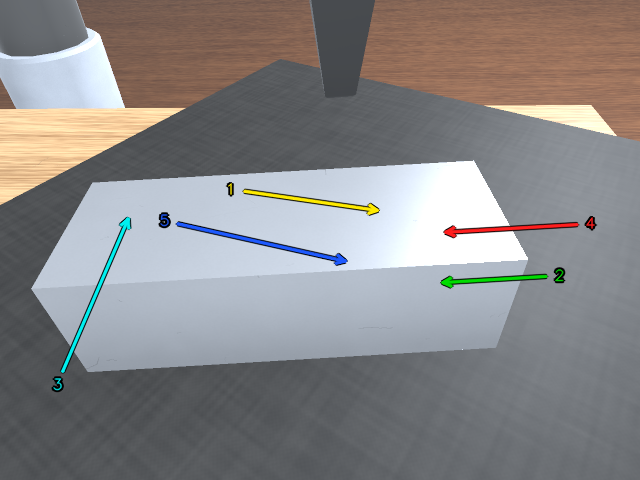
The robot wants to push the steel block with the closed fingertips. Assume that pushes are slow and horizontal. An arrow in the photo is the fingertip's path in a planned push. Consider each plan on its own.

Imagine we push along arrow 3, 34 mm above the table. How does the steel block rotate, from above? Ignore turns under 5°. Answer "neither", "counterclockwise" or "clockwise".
clockwise

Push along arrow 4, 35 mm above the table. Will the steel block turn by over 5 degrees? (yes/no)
no

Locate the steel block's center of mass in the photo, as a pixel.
(287, 262)

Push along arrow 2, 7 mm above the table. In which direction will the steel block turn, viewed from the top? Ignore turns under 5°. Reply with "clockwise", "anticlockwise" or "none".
none
